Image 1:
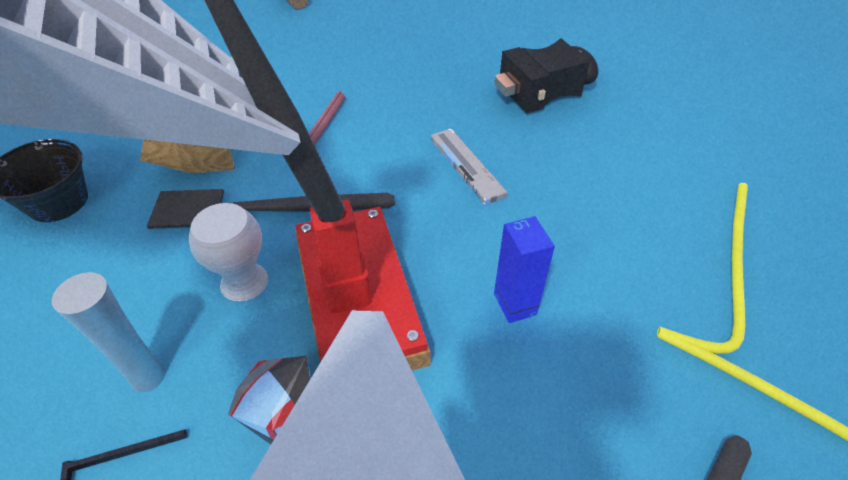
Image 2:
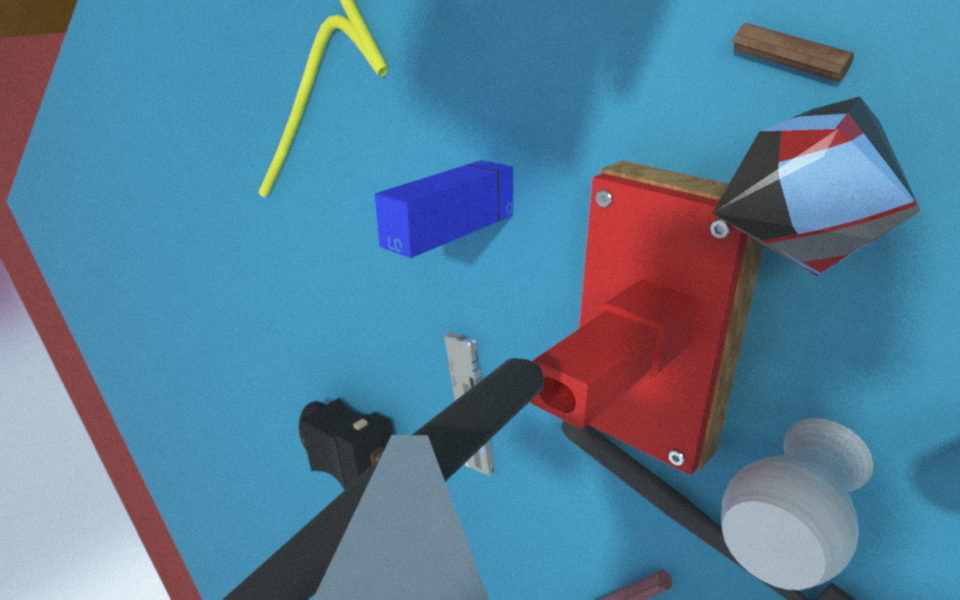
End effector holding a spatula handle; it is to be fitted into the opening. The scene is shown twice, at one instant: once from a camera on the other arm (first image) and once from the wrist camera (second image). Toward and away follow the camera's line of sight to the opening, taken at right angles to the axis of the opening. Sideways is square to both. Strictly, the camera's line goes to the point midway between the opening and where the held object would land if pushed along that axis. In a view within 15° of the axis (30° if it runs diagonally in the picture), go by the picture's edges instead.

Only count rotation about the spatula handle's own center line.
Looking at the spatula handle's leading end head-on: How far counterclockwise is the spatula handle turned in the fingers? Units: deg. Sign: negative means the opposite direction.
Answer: 8
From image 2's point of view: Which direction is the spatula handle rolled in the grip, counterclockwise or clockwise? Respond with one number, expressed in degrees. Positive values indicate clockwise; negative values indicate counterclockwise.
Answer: 8
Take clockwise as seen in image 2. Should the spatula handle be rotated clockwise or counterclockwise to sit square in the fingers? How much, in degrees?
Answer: 8° counterclockwise
